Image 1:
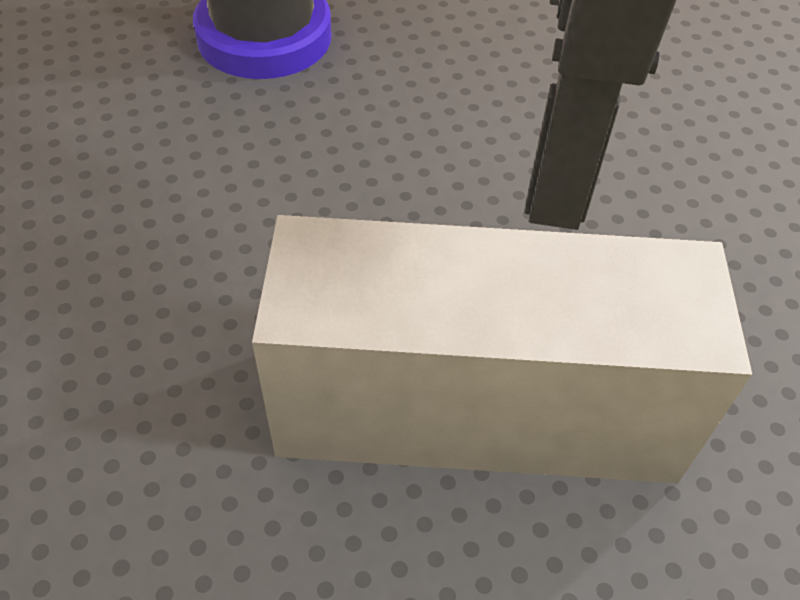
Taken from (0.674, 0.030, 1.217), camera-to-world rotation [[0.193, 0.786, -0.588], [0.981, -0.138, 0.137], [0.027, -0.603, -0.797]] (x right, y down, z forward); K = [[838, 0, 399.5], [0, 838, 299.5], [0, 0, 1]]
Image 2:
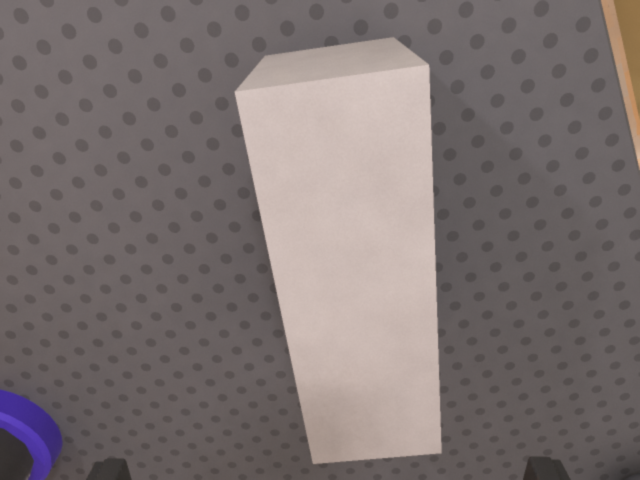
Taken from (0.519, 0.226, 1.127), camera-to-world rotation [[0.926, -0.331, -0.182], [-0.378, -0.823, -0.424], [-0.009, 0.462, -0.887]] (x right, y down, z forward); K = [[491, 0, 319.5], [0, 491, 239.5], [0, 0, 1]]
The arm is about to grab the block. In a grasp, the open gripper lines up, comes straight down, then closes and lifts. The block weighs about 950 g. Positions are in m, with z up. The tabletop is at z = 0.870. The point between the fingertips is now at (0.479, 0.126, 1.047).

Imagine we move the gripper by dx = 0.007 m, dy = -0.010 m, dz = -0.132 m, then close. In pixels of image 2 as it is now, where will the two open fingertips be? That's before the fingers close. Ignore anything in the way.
(250, 250) and (446, 248)

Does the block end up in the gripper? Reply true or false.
true

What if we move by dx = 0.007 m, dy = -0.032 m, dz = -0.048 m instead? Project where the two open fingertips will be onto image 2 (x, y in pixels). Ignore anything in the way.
(242, 411) and (511, 410)

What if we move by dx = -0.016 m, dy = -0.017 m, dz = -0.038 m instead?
(158, 421) and (443, 419)

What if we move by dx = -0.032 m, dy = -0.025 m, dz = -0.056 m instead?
(146, 410) and (398, 408)

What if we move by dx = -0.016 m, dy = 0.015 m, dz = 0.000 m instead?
(42, 458) and (441, 456)
